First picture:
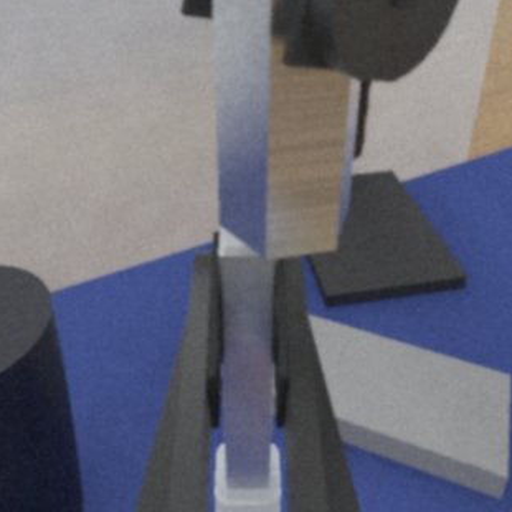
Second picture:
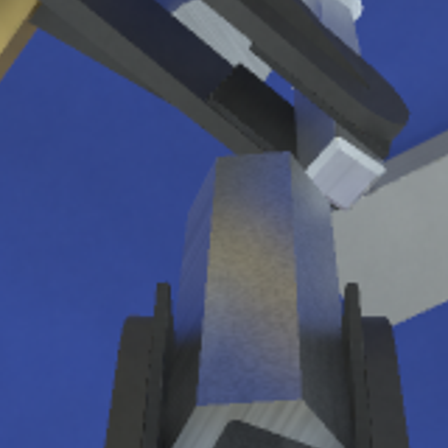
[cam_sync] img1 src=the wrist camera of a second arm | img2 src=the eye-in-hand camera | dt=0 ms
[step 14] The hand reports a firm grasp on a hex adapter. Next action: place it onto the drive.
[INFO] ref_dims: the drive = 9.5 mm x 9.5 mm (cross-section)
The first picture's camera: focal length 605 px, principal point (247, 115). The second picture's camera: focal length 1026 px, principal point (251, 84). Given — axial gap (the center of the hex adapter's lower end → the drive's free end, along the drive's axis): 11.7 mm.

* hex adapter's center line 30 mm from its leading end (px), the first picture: (292, 19)
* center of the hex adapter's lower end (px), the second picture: (258, 206)
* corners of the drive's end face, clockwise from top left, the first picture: (225, 217), (270, 217), (271, 247), (223, 247)
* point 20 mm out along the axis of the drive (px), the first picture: (247, 129)
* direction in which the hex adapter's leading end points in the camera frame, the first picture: [0.00, 0.88, 0.47]
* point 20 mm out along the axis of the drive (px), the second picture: (353, 258)
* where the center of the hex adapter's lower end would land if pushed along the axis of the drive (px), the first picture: (282, 279)

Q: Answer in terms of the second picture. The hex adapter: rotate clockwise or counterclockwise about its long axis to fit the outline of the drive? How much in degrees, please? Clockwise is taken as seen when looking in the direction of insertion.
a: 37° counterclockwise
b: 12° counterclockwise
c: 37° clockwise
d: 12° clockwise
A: d
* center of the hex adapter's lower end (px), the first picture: (284, 218)
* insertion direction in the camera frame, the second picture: [0.01, -0.43, 0.90]

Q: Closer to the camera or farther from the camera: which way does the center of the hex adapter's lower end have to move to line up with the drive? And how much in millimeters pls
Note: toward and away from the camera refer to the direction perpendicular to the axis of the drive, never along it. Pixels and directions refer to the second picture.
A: farther, 3.4 mm

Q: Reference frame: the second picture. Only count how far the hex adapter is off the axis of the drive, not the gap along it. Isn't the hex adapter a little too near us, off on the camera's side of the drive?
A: Yes
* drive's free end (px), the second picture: (342, 178)
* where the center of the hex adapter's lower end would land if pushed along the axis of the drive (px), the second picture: (258, 163)

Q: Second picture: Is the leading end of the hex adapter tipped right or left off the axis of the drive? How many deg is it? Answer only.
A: 0°
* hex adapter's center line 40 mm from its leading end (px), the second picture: (257, 420)
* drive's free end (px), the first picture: (247, 232)
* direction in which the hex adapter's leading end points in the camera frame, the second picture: [0.01, -0.43, 0.90]

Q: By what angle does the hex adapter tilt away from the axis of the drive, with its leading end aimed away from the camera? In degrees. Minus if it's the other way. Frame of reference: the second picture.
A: 0

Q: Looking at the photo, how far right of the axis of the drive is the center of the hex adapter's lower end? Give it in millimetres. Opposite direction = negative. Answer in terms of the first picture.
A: 5.8

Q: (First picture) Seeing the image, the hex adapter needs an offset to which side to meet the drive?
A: The left
